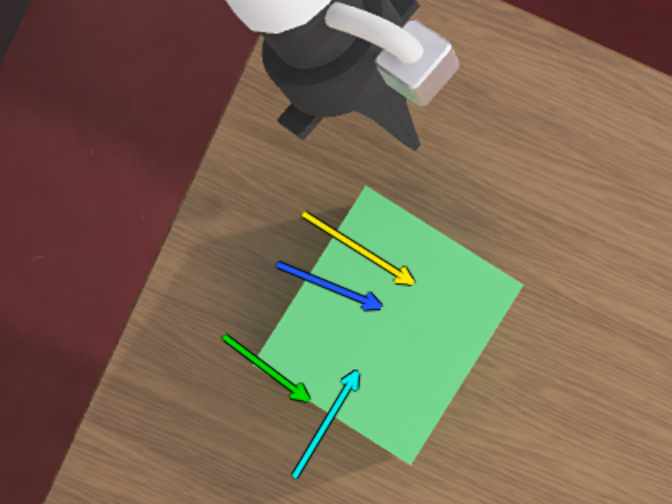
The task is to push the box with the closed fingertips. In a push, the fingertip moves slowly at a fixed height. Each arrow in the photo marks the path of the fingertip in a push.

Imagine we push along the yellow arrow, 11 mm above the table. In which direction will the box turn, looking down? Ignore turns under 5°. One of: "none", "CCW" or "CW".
CW
